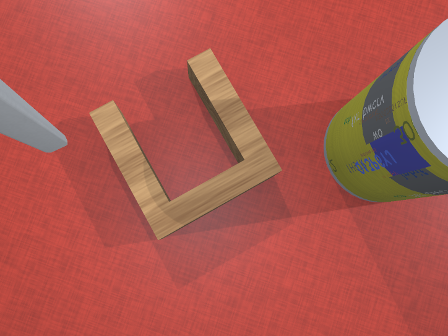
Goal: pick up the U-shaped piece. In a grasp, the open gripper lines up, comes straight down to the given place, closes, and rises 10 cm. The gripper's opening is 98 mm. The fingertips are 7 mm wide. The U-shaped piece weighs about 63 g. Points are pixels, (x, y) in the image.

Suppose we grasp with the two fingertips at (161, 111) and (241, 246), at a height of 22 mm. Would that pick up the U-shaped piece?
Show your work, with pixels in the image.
Way in: clear.
The fingers overlap it by 5 mm from their tips.
Width at the pads: 16 mm
Once gripped, the pads press on it head-on.
Weight: about 63 g
Center of mass: (192, 156), 29 mm horizontally from the middle of where it's gripped
The pads can hold that.
Answer: Yes.
